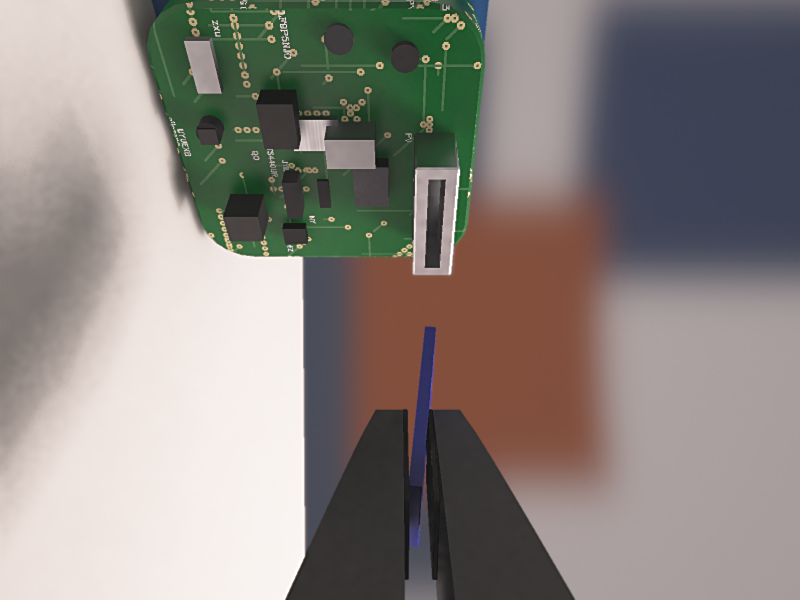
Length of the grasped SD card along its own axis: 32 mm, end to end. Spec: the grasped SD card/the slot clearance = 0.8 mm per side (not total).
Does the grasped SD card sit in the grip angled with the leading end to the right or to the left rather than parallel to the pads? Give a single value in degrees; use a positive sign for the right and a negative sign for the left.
6

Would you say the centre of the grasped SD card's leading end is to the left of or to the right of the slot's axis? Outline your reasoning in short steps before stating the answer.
Leading end at (428, 364), slot at (434, 227)
Gap along the axis ≈ 30.4 mm
Pushed straight in, it lands at (424, 261)
Its miss has a component of 12.2 px to the left
Scale that way ≈ 4.32 px/mm
Offset = 12.2 / 4.32 = 2.8 mm
Answer: left

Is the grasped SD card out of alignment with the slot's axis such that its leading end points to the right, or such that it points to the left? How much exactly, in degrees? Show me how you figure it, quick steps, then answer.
Leading end at (428, 364)
30 mm back along its center line: (414, 507)
If it were straight, that would be at (434, 508)
The difference has a component of 19.5 px to the left
At about 5.97 px/mm, that's 19.5 / 5.97 = 3.3 mm
Its back end leans asin(3.3 / 30) = 6° that way, so its leading end points to the right
Answer: right, 6°

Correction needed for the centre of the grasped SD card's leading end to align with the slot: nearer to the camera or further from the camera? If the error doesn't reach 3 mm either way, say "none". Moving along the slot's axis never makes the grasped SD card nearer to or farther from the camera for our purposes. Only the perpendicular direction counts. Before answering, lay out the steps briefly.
Leading end at (428, 364), slot at (434, 227)
Gap along the axis ≈ 30.4 mm
Pushed straight in, it lands at (424, 261)
Its miss has a component of 33.9 px further from the camera
Scale that way ≈ 3.24 px/mm
Offset = 33.9 / 3.24 = 10.5 mm
Answer: nearer
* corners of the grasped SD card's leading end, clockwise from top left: (425, 325), (436, 326), (431, 398), (421, 397)
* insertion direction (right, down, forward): [0.00, -0.73, 0.68]
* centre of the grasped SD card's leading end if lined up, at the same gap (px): (441, 330)
